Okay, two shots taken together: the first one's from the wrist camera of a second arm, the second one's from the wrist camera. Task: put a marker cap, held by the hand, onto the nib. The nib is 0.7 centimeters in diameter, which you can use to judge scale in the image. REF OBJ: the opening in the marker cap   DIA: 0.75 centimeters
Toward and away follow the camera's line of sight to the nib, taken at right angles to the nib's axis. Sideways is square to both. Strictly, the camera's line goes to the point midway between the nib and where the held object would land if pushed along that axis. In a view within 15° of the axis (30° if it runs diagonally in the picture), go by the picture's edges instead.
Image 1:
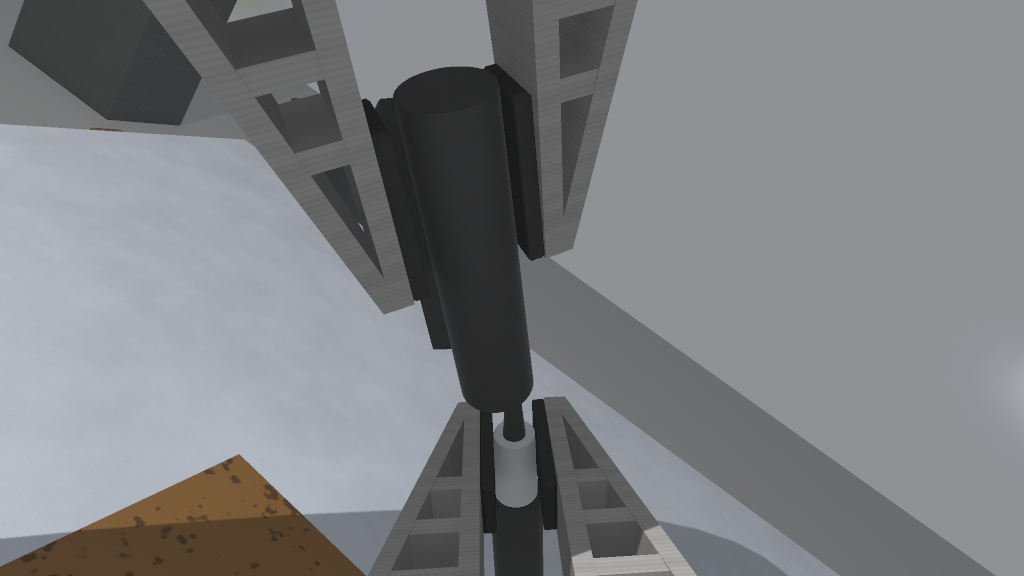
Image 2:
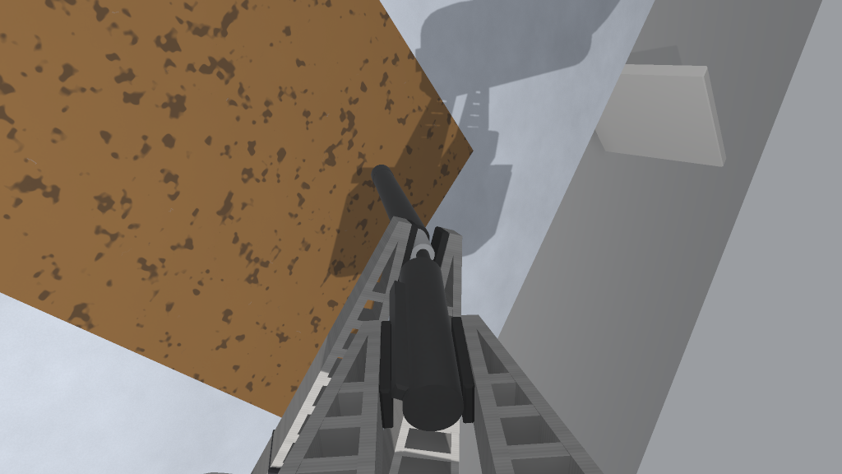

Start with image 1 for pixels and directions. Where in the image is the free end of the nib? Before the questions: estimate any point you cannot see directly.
(512, 391)
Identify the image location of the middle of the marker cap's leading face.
(497, 384)
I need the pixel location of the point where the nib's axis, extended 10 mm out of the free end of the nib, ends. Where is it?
(510, 336)
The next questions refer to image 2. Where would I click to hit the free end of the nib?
(428, 267)
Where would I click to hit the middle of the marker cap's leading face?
(420, 275)
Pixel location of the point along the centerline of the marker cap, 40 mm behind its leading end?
(431, 390)
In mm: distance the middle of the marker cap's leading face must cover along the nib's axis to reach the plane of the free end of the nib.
2.8 mm
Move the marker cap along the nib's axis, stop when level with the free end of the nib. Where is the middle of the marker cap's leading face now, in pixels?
(418, 271)
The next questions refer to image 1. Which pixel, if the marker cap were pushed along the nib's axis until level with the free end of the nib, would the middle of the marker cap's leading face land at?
(498, 399)
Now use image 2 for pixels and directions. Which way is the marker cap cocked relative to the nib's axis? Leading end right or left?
Right
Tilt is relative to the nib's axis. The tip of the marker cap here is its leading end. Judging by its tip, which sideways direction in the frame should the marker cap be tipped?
Left
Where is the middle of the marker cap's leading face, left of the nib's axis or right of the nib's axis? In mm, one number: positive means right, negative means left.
-2.7
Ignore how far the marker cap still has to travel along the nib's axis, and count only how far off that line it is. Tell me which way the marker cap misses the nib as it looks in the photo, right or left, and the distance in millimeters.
Left, 2.7 millimeters
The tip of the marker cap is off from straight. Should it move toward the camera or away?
away
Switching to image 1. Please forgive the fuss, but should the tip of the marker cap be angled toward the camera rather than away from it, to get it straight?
Yes
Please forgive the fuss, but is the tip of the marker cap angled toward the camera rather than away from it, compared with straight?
No
